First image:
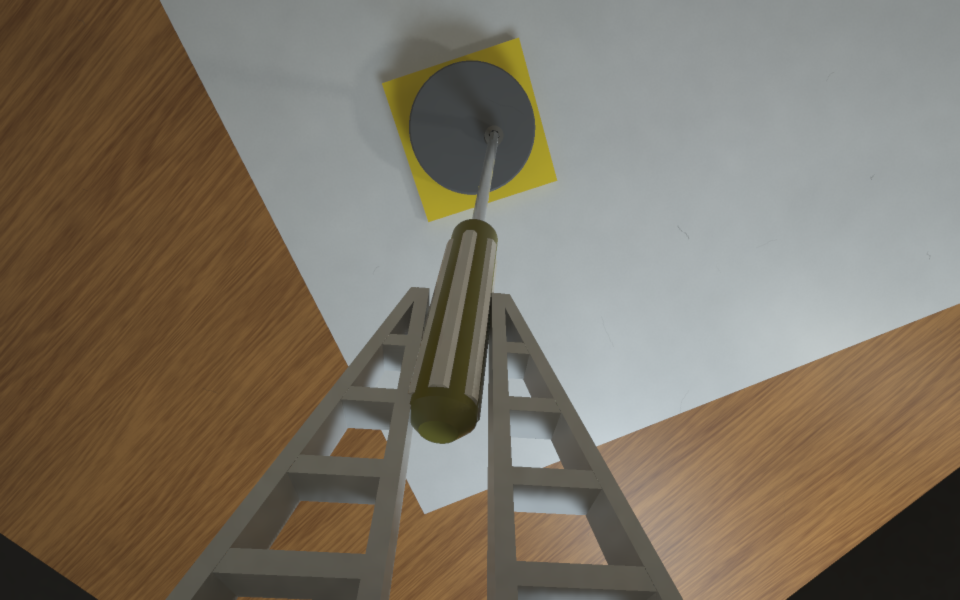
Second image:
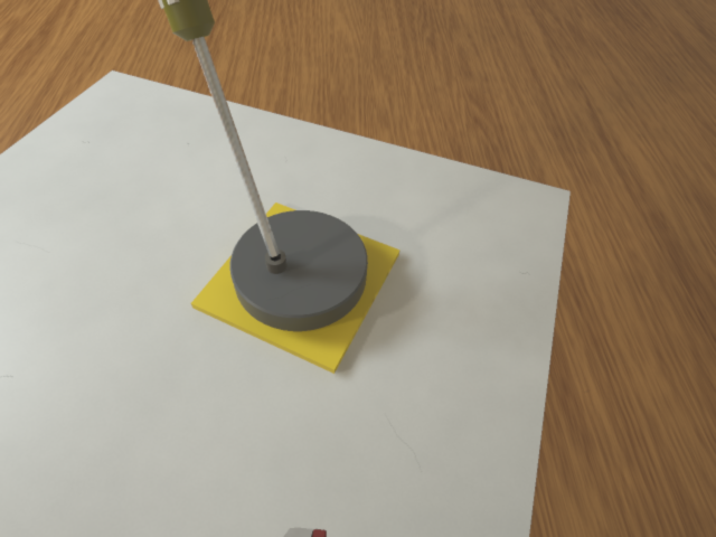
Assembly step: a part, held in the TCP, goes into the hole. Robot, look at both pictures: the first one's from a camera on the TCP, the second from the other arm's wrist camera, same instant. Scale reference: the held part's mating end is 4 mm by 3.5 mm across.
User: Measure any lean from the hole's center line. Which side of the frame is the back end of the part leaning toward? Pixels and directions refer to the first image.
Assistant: Left
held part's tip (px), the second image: [274, 255]
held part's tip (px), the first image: [494, 135]
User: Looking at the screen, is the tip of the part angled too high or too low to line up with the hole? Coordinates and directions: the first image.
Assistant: Too high
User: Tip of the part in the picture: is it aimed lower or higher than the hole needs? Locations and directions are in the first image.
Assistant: higher
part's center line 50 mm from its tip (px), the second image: [229, 126]
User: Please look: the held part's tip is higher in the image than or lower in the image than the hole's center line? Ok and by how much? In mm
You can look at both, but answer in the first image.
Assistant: lower, 0.1 mm
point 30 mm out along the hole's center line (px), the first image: [499, 122]
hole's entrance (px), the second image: [275, 256]
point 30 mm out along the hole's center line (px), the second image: [266, 201]
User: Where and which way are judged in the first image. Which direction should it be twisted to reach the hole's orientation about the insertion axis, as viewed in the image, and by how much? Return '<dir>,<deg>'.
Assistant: counterclockwise,22
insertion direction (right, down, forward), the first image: [-0.03, -0.21, 0.98]
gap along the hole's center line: 1.0 mm
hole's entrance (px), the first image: [494, 135]
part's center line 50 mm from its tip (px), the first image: [484, 189]
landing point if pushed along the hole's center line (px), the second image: [275, 256]
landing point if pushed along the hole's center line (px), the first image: [494, 135]
